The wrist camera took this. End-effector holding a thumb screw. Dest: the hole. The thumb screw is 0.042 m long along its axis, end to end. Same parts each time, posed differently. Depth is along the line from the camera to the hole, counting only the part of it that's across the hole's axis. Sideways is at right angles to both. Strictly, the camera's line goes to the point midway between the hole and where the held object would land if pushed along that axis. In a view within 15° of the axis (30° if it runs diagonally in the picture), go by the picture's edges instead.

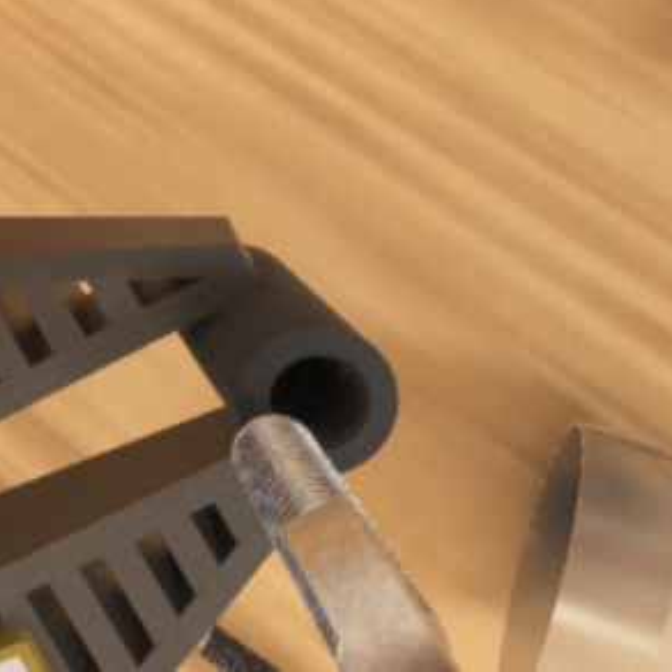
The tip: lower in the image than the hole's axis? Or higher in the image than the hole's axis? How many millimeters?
Lower, 2.8 mm
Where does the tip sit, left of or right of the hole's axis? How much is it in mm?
Left, 3.9 mm
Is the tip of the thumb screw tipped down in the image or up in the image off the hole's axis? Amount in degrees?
0 degrees
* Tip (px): (272, 452)

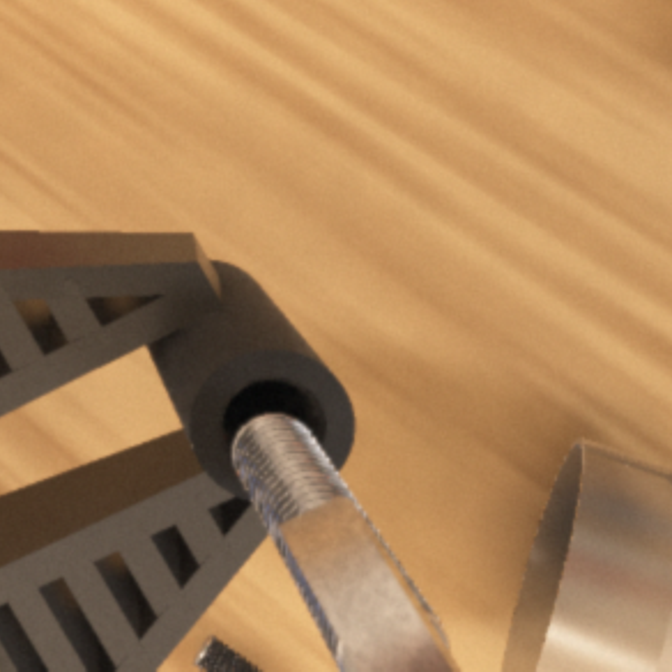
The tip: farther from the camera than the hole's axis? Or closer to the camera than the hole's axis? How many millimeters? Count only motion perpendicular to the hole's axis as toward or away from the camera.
Farther, 1.5 mm
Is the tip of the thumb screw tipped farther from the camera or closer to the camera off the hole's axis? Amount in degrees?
0 degrees
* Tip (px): (272, 451)
